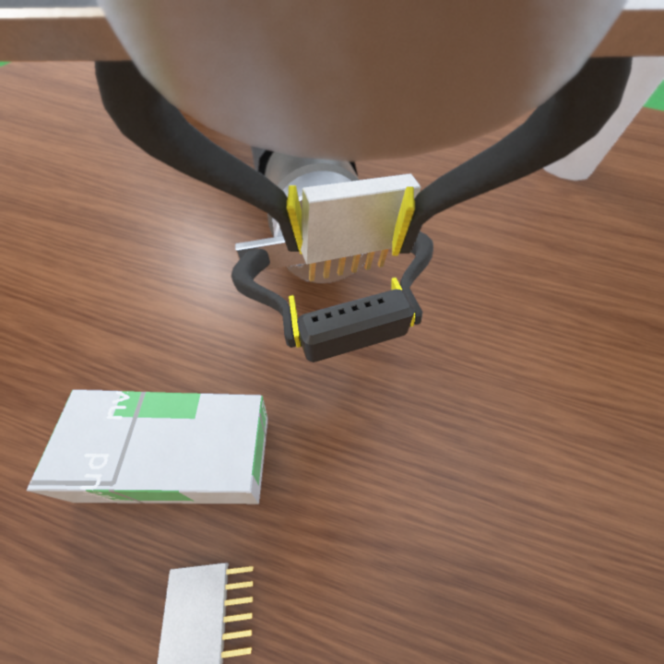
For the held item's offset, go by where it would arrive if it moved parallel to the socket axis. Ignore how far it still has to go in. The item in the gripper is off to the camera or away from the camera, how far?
Away from the camera, 6.5 mm.
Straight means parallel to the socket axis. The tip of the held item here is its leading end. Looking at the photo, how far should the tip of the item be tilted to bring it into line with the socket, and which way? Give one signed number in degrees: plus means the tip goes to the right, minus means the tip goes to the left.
6°
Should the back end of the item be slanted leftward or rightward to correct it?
It should be slanted leftward.
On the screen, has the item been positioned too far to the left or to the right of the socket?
It has been positioned too far to the left.
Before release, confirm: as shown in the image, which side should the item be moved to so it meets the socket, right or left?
Right
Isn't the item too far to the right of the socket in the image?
No
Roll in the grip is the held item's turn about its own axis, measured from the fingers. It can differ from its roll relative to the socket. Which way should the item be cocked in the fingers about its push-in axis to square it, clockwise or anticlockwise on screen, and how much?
clockwise, 22°
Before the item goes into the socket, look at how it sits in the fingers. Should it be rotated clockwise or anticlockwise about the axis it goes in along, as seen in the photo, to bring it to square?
It should be rotated clockwise.
